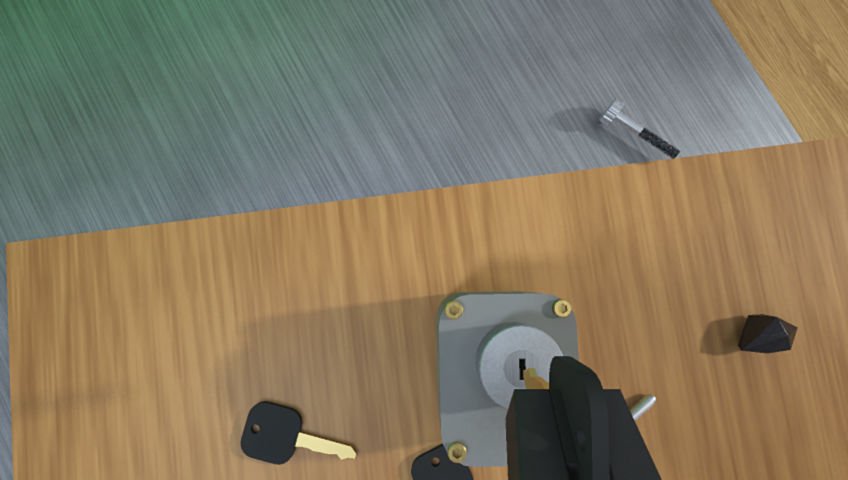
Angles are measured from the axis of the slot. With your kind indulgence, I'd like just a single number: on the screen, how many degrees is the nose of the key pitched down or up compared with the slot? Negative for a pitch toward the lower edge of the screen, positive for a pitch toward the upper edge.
+2°
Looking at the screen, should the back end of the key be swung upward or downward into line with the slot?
upward
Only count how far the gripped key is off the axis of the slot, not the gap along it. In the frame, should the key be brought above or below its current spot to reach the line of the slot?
Below
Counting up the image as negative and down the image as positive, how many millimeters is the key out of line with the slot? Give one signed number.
-3.0 mm
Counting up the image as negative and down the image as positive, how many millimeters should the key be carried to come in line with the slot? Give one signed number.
+3.0 mm
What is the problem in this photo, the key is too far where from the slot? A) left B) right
A
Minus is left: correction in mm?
3.6 mm
